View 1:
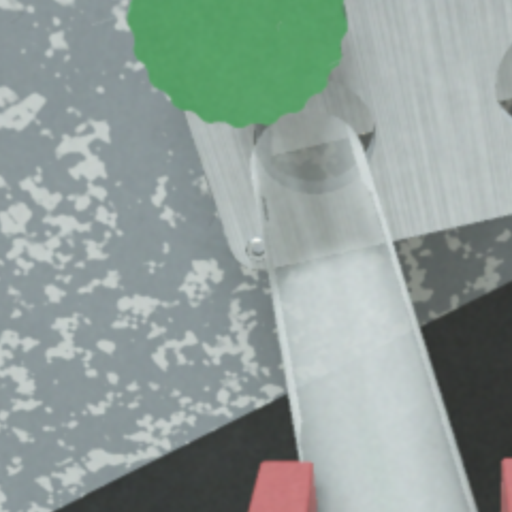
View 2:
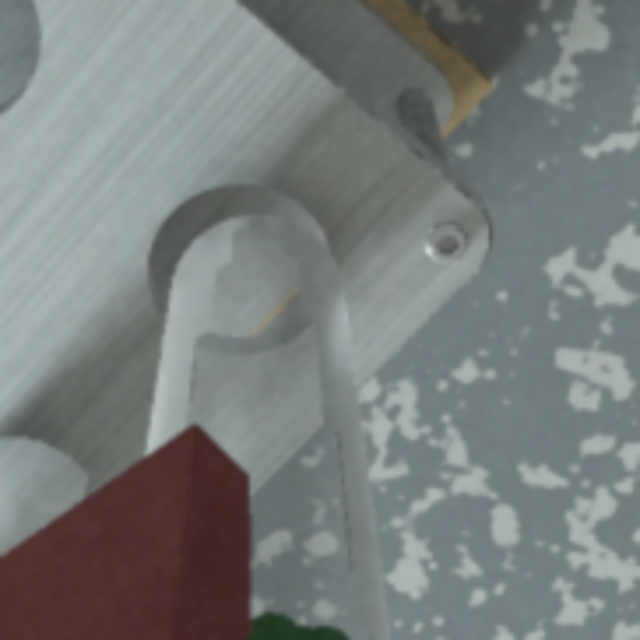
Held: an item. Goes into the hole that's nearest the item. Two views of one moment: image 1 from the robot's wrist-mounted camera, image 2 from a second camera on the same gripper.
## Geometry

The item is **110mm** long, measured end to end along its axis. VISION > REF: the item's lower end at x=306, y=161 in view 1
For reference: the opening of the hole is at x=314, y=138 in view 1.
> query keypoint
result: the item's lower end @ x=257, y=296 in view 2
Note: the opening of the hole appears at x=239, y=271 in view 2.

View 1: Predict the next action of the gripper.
Swing the item's back end 5.4° left and 3.7° closer to the camera, pivoting on its tip. Move the item 1.6 mm right and 1.3 mm closer to the camera. Then push it straight in.
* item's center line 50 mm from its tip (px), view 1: x=349, y=338
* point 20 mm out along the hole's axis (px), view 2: x=238, y=344
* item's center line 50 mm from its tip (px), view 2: x=255, y=461
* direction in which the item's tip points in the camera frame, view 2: [0.07, -0.39, 0.92]
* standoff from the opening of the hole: 6.0 mm
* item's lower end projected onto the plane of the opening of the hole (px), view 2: x=257, y=275
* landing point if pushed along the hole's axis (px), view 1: x=305, y=145
